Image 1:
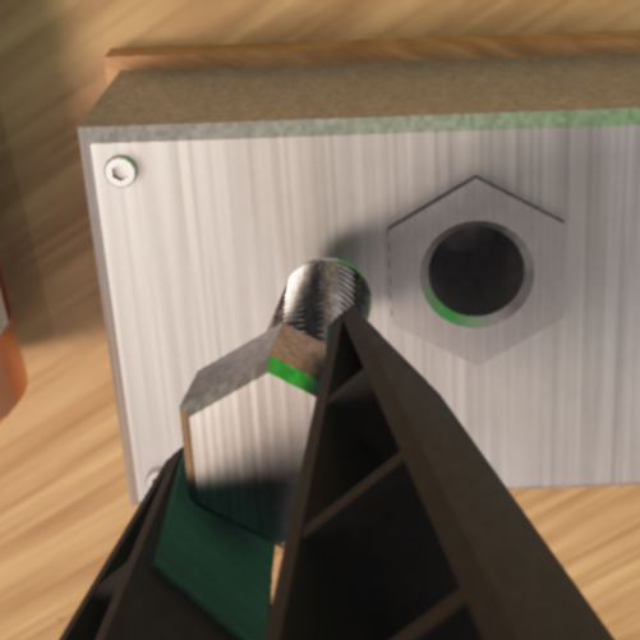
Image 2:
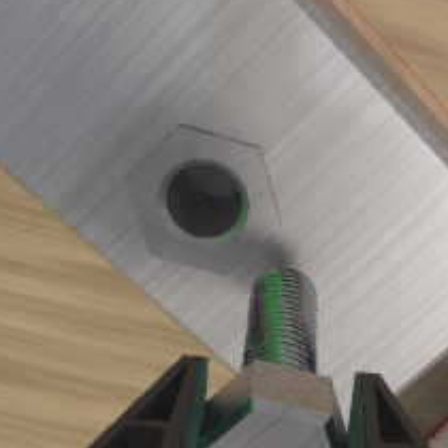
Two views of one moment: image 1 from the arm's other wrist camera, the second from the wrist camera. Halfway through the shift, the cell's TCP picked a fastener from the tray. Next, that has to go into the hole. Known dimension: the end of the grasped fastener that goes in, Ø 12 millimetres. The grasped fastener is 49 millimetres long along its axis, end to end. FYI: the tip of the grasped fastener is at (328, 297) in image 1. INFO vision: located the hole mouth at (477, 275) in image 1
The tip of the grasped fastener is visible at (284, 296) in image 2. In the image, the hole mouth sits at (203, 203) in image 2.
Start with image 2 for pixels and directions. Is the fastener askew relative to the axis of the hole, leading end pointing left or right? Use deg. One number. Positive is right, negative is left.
-2
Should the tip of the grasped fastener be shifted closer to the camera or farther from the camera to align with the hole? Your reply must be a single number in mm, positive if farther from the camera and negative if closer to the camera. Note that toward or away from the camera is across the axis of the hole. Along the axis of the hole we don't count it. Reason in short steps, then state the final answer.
Image 2: leading end at (284, 296), hole at (203, 203)
Image 1: leading end at (328, 297), hole at (477, 275)
Let g be the gap along the axis, d the offset away from image 2's camera, and s the offset to the right in image 2
s ≈ 17.3 mm
In image 2 it looks 9.7 mm out along the axis: 0.31 g + 0.94 d - 0.14 s = 9.7
In image 1 it looks -0.8 mm out along the axis: 0.37 g - 0.86 d + 0.35 s = -0.8
Solving: g = 6.5 mm, d = 10.8 mm
Final answer: -10.8
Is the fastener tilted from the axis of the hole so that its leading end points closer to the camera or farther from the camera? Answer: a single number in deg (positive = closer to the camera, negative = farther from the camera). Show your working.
If it were straight, the fastener would be seen about 22° from end-on
It's seen about 27° from end-on
Its back end leans 27 - 22 = 5° farther from the camera, so its leading end points closer to the camera
Final answer: 5
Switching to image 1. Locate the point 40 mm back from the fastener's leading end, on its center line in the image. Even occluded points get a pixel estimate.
(287, 421)
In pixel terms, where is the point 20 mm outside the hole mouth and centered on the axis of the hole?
(488, 333)
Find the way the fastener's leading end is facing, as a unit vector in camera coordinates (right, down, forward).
[0.05, -0.38, 0.93]
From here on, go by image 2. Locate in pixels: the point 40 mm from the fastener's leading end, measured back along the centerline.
(276, 426)
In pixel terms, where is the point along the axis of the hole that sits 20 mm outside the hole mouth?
(189, 240)
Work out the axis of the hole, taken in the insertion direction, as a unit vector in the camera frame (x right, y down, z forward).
[-0.03, -0.43, 0.90]
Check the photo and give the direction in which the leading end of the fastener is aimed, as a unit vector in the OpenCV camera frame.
[-0.04, -0.52, 0.86]
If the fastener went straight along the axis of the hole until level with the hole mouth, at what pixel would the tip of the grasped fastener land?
(286, 282)
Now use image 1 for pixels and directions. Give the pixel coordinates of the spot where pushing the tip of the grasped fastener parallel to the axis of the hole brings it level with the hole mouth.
(330, 279)
